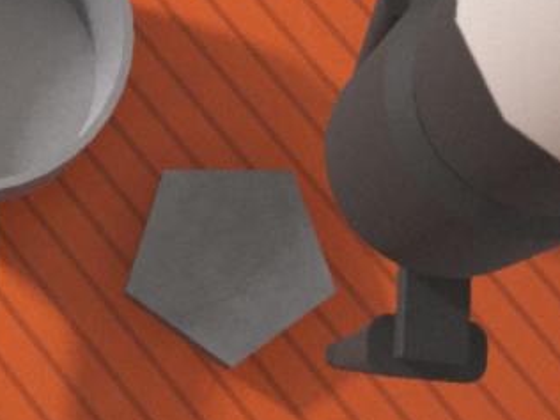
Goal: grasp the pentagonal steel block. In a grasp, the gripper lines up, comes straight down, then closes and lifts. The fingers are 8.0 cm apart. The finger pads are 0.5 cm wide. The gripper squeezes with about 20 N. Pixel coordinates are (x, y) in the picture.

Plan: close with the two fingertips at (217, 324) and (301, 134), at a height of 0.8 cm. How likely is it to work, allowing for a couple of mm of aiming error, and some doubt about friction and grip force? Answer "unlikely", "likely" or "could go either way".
unlikely
